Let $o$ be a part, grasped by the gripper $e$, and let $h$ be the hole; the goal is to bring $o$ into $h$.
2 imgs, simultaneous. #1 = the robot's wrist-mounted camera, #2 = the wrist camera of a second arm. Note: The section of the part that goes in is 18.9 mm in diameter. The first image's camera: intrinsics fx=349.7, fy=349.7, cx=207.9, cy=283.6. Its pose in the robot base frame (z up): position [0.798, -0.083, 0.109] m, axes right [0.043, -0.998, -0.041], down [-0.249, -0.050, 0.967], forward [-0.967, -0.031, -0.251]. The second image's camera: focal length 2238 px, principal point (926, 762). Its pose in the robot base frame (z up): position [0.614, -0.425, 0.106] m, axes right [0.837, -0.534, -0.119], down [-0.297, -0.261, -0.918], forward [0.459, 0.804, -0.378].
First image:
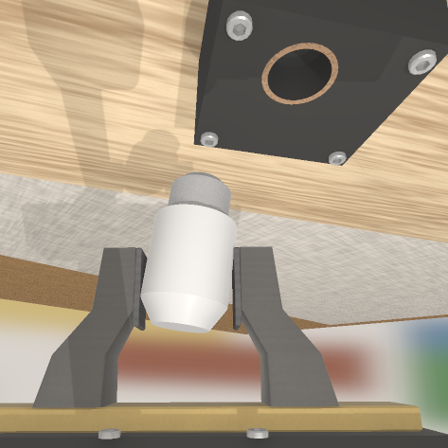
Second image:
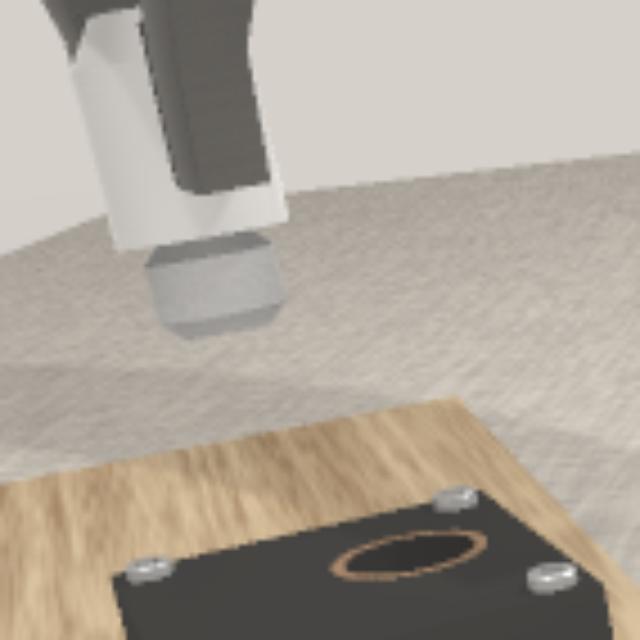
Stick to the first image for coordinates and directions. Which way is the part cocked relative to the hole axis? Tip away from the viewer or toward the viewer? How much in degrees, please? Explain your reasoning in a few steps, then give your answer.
Tip at (202, 184)
30 mm back along its center line: (188, 274)
If it were straight, that would be at (197, 275)
The difference has a component of 0.6 px toward the viewer
At about 1.08 px/mm, that's 0.6 / 1.08 = 0.6 mm
Its back end leans asin(0.6 / 30) = 1° that way, so its tip points away from the viewer
Final answer: away, 1°
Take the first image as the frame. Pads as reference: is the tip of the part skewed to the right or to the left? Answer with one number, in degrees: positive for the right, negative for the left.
8
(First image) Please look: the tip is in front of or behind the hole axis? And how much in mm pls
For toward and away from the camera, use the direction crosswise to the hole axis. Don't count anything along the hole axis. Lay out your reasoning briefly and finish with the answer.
The first image: tip at (202, 184), hole at (299, 76)
The second image: tip at (228, 330), hole at (410, 554)
Let g be the gap along the axis, d the offset away from the first image's camera, and s the offset to the right in the first image
s ≈ -29.6 mm
In the first image it looks 24.6 mm out along the axis: 0.71 g + 0.69 d + 0.11 s = 24.6
In the second image it looks 37.3 mm out along the axis: 0.97 g - 0.11 d - 0.23 s = 37.3
Solving: g = 32.2 mm, d = 7.2 mm
Final answer: behind, 7.2 mm
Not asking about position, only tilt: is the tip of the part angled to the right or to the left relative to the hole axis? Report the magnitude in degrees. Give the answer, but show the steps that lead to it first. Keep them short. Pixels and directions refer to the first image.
Tip at (202, 184)
30 mm back along its center line: (188, 274)
If it were straight, that would be at (197, 275)
The difference has a component of 8.9 px to the left
At about 3.37 px/mm, that's 8.9 / 3.37 = 2.6 mm
Its back end leans asin(2.6 / 30) = 5° that way, so its tip points to the right
Final answer: right, 5°
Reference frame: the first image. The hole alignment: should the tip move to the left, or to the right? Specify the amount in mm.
right, 29.6 mm
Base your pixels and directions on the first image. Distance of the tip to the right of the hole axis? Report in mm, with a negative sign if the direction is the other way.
-29.6
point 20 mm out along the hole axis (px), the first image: (300, 132)
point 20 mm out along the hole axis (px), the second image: (381, 420)
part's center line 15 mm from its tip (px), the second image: (202, 228)
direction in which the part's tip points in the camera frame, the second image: [0.16, 0.94, 0.30]
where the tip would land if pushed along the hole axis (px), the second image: (277, 538)
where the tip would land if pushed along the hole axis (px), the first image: (206, 98)
